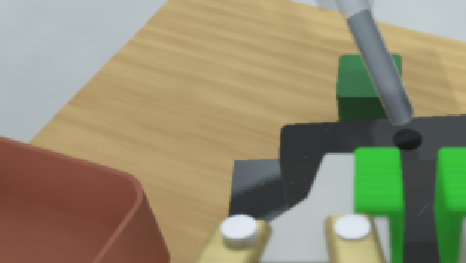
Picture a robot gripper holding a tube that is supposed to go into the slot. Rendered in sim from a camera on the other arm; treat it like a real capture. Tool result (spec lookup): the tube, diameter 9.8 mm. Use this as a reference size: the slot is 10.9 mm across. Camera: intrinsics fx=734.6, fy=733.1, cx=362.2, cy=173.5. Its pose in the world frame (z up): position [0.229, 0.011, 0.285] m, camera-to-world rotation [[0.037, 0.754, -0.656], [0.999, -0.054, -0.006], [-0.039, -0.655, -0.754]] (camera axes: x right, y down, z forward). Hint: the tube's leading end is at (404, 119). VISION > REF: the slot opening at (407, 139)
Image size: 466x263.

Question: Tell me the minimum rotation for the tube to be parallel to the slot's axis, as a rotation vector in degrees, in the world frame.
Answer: [-22, 23, 0]

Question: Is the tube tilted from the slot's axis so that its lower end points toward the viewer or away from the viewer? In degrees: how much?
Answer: 23 deg toward

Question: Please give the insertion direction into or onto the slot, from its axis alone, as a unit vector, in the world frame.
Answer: [0.00, 0.00, -1.00]

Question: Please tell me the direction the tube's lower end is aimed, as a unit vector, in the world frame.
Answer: [0.39, 0.36, -0.85]

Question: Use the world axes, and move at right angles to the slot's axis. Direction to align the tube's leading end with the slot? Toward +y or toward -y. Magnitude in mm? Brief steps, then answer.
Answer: Move to the right ≈ 1.2 mm, along [0.08, 1.00, 0.00]
Move away from the viewer ≈ -1.1 mm, along [-1.00, 0.08, 0.00]
y: 1.2 × 1.0 + -1.1 × 0.08 = 1.1 mm
=> 1.1 mm +y

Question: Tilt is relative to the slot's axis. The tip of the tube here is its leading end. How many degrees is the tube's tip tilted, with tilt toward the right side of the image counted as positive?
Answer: 23°
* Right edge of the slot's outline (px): (422, 139)
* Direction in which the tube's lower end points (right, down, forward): [0.41, 0.83, 0.39]
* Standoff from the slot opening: 9.2 mm
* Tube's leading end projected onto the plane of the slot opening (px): (404, 137)
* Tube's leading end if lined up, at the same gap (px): (407, 121)
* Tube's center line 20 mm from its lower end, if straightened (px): (404, 76)
